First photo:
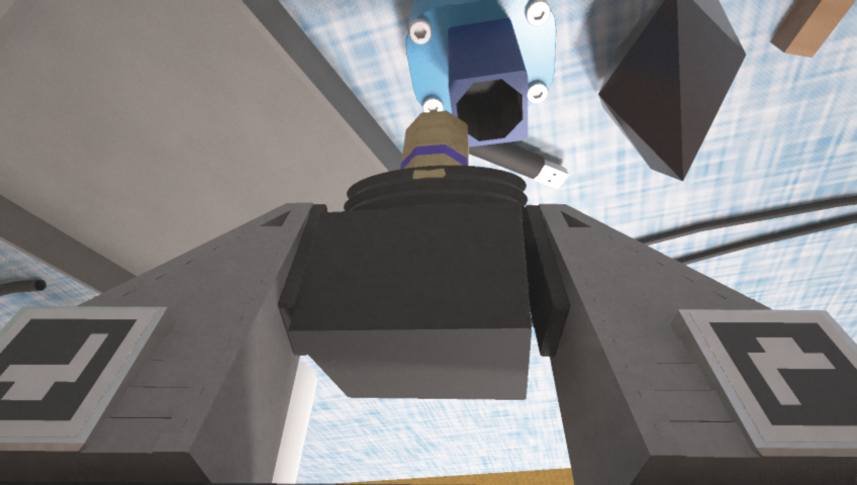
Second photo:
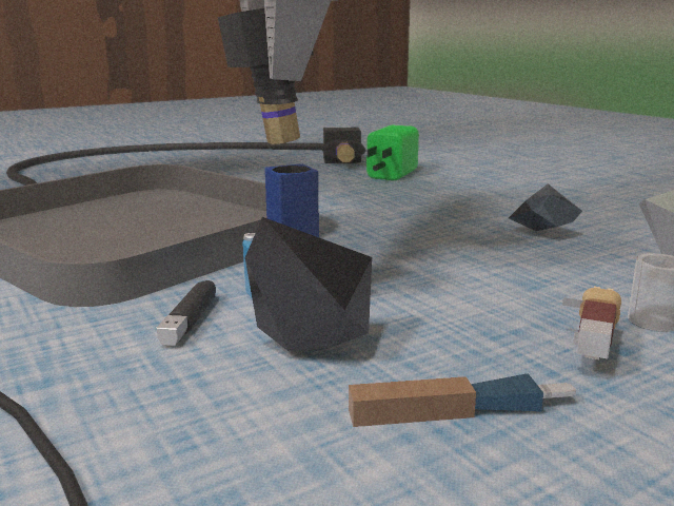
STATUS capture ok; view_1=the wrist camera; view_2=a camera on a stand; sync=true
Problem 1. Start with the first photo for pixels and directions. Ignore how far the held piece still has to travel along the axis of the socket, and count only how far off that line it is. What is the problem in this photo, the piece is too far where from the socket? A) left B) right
A
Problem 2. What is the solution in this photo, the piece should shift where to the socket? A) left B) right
B
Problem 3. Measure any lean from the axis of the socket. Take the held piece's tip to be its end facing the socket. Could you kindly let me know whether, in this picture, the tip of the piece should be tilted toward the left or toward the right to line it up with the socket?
The tip should be tilted toward the left.
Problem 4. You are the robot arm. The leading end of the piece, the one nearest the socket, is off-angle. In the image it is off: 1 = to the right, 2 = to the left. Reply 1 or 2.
1
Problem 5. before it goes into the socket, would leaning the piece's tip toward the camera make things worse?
yes
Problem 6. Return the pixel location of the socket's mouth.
(489, 111)
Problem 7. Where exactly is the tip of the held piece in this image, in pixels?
(437, 135)
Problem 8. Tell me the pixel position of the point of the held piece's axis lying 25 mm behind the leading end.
(432, 218)
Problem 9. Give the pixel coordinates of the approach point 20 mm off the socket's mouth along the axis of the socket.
(496, 158)
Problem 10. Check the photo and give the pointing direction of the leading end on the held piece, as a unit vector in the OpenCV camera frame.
[0.06, -0.80, 0.59]
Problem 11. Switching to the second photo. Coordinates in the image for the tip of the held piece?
(284, 140)
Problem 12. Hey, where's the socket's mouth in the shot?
(291, 169)
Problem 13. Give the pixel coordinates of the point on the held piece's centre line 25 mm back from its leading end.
(273, 83)
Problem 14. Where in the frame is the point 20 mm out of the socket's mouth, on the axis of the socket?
(290, 122)
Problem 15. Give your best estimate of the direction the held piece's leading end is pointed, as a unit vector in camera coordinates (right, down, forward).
[0.16, 0.93, 0.33]
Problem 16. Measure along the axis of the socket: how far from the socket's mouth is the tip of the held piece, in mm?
10.5 mm
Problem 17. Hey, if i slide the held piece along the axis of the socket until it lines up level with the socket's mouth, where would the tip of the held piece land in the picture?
(284, 163)
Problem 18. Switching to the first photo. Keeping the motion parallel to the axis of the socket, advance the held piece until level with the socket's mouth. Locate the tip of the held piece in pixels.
(438, 112)
